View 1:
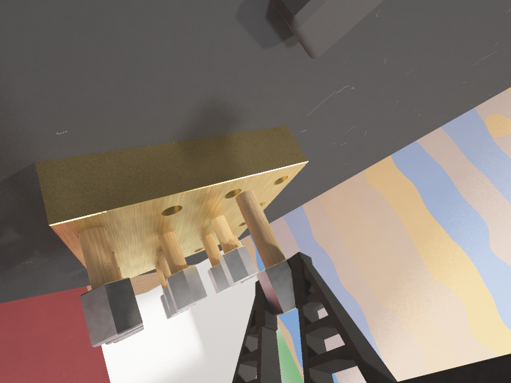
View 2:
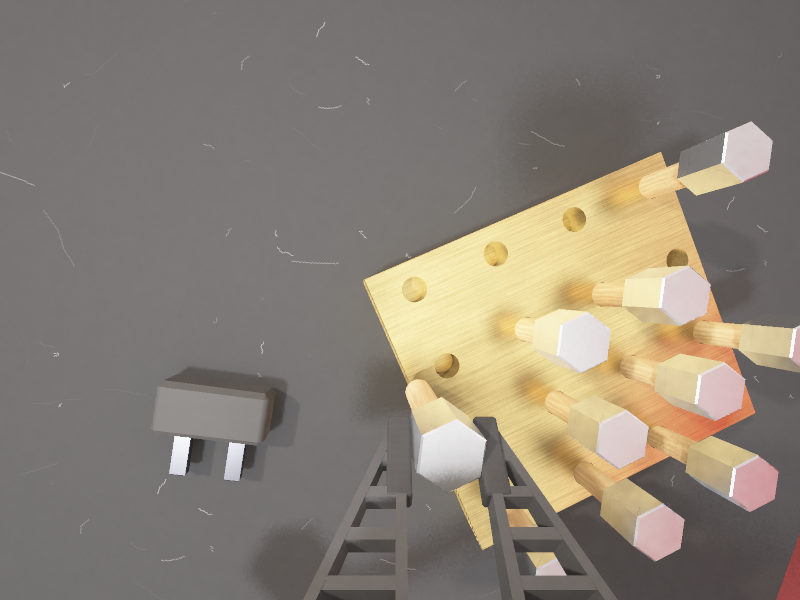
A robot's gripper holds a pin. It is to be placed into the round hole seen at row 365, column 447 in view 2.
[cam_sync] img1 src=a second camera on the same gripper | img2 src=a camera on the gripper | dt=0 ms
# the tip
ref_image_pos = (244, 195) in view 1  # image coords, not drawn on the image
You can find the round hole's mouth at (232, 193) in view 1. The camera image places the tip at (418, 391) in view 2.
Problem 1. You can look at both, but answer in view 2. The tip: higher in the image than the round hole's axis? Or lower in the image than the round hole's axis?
Lower

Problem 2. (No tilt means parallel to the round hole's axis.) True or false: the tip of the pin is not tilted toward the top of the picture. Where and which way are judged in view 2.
False
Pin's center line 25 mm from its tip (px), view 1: (266, 243)
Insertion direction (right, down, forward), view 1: [-0.43, -0.85, 0.29]
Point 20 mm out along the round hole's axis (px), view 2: (460, 376)
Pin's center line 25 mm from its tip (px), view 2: (430, 415)
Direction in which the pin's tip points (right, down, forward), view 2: [-0.11, -0.09, 0.99]
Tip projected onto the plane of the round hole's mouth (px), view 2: (415, 386)
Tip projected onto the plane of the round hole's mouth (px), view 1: (237, 180)

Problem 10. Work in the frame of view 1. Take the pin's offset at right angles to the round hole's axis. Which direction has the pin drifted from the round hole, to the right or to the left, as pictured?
It has drifted to the right.

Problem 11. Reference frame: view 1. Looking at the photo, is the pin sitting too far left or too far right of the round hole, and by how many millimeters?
Too far right, 5.1 mm
